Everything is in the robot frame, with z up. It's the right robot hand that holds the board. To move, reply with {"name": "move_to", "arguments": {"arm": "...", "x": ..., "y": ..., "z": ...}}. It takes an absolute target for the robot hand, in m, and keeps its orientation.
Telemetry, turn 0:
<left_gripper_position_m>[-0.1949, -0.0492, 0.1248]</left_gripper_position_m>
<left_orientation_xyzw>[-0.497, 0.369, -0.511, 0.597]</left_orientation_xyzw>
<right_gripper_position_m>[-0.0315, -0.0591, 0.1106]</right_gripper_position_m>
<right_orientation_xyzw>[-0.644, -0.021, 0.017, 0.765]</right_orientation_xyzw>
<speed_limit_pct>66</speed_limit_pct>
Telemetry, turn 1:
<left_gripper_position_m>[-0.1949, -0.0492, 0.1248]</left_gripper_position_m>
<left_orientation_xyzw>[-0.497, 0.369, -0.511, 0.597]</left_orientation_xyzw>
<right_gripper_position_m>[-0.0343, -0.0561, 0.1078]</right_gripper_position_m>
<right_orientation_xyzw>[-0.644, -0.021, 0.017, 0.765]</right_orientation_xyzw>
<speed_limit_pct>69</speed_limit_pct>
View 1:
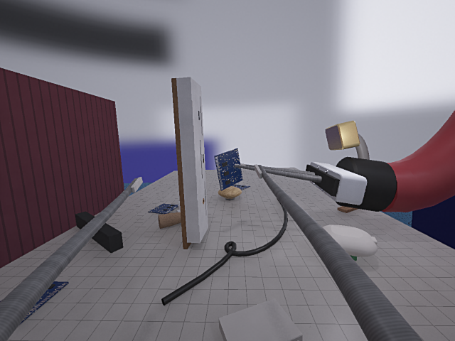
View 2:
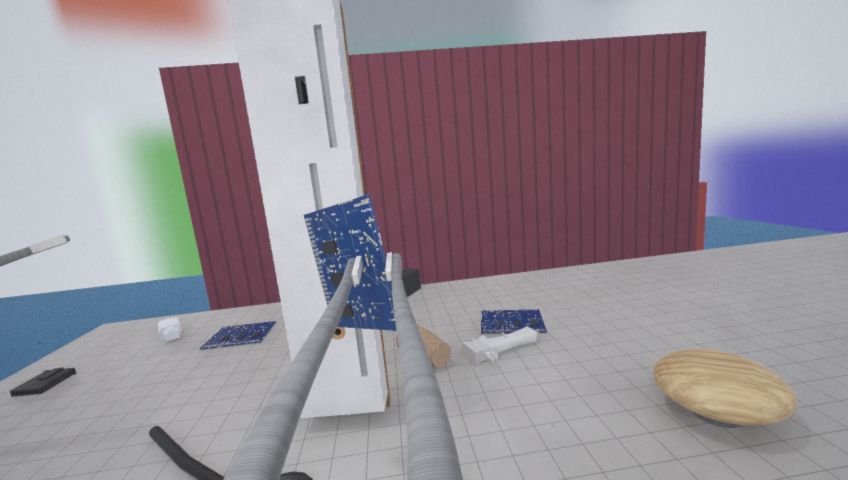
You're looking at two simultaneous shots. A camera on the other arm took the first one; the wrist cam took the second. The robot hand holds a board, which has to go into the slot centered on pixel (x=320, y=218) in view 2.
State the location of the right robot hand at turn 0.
[-0.0315, -0.0591, 0.1106]
